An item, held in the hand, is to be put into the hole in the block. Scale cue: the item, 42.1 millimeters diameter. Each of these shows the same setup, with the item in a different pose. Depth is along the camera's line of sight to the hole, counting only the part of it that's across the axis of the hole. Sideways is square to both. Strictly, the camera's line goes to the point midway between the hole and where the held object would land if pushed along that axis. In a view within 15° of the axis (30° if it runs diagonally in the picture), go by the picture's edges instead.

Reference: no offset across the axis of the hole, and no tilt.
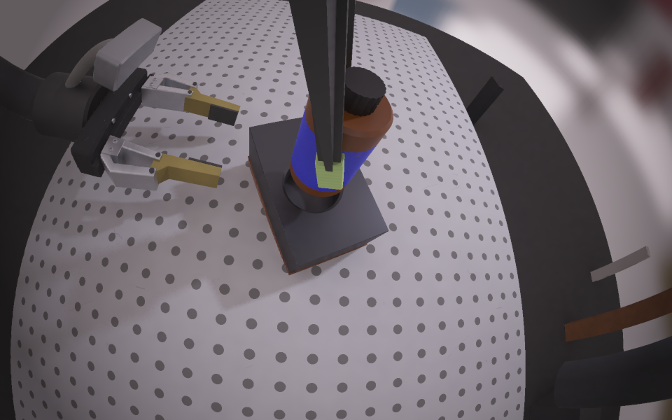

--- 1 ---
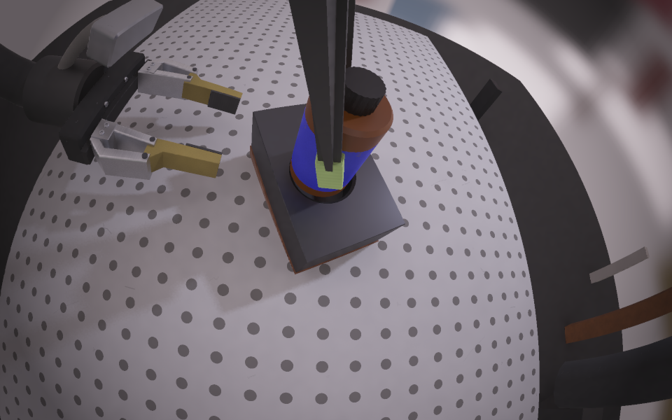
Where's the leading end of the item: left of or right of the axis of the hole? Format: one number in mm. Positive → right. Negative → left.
-2.8

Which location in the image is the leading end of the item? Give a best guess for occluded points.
(319, 170)

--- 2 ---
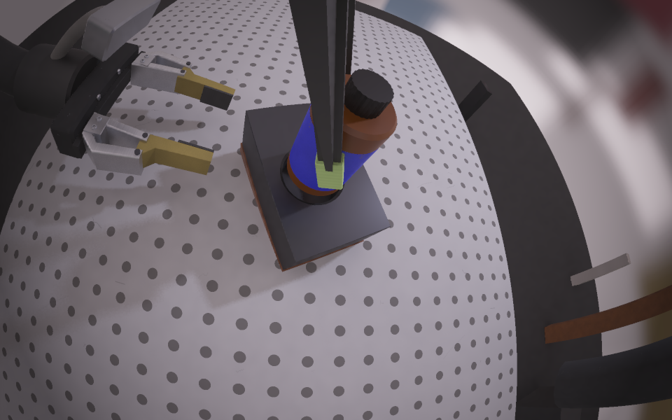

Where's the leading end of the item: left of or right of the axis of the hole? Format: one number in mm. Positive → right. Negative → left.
-0.1

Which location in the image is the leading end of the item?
(316, 168)

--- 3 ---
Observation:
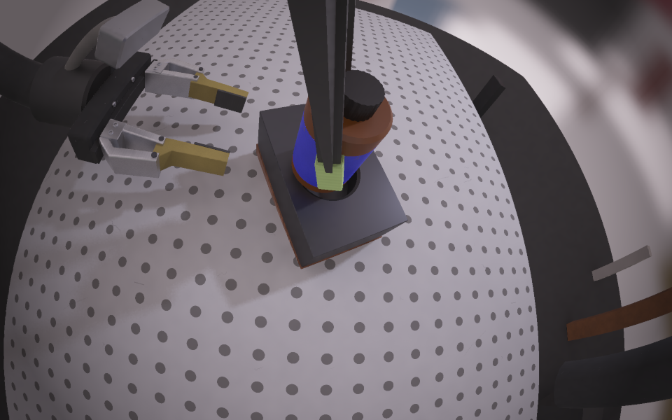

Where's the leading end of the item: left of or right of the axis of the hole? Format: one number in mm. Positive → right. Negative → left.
-6.4

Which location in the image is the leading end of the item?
(321, 165)

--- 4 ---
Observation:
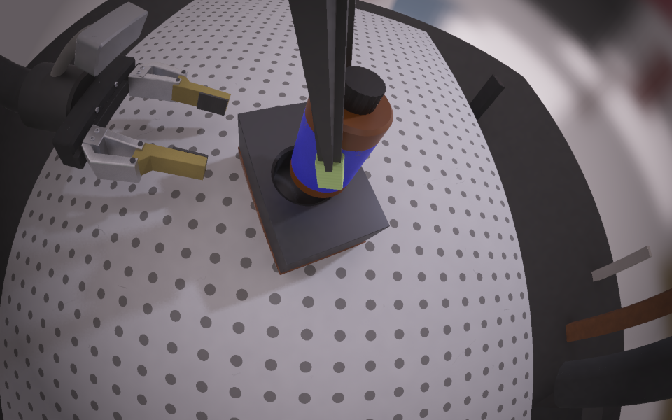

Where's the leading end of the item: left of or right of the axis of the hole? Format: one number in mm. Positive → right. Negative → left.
8.1

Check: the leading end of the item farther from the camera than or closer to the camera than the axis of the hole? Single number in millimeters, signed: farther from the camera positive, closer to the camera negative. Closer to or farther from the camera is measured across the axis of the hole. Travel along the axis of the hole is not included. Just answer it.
3.8

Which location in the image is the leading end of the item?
(319, 171)

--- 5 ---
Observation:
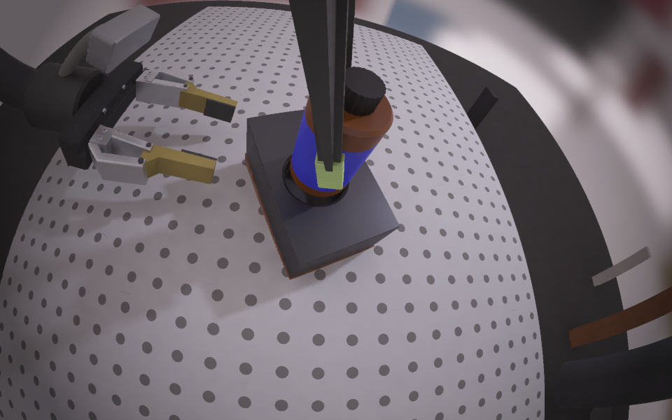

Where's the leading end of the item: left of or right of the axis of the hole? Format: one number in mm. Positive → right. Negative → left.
0.6

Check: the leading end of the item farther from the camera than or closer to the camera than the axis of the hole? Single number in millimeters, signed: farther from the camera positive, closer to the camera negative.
2.5

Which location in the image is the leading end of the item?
(319, 170)

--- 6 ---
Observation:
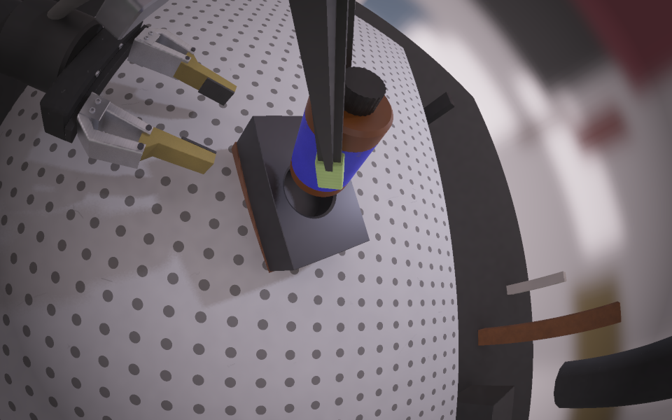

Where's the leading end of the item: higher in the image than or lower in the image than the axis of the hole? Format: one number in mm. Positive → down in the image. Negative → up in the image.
-7.9

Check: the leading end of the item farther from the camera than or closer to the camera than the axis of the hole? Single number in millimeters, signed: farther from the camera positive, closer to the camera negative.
-3.2

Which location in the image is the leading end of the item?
(319, 170)

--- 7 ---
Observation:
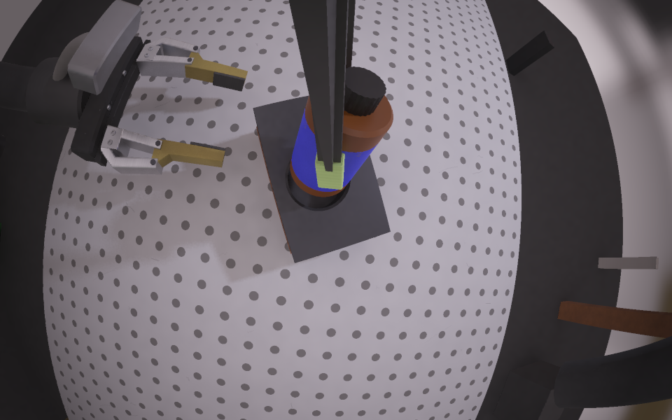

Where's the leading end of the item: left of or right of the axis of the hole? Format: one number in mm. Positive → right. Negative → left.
-0.5

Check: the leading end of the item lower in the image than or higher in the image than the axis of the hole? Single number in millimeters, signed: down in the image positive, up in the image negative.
-4.2

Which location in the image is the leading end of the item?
(319, 170)
